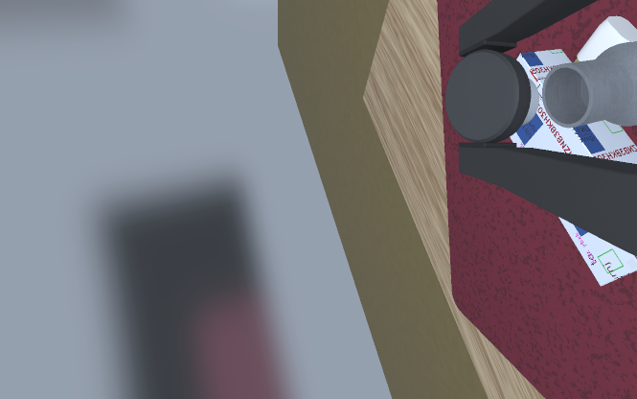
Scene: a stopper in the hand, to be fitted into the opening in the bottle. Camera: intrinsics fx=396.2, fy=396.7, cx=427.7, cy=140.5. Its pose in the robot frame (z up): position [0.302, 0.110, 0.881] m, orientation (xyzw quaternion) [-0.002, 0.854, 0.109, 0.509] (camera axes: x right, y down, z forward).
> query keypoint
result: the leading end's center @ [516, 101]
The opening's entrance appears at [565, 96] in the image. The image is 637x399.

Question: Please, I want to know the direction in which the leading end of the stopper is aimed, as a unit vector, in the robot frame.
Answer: [0.27, 0.21, -0.94]
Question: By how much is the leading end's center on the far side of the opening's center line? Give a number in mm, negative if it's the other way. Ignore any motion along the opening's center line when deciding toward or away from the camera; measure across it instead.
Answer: -1.0
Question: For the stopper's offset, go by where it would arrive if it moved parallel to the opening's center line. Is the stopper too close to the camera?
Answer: Yes.
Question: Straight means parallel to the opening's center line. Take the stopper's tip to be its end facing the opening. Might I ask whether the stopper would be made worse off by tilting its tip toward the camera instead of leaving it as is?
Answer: No
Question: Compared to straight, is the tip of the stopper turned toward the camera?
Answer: No
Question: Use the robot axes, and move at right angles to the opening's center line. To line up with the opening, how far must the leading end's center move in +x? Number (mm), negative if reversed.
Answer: 0.7
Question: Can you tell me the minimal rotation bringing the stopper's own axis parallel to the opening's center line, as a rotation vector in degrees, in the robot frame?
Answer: [-12, 16, 0]
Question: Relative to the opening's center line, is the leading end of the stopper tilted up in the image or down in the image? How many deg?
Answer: down, 10°
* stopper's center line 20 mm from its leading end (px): [484, 97]
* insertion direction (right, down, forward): [0.87, -0.18, 0.46]
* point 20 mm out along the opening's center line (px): [529, 102]
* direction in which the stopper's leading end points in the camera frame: [0.71, 0.00, 0.70]
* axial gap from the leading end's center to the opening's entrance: 27.4 mm
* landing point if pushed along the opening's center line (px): [566, 92]
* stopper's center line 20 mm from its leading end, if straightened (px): [473, 108]
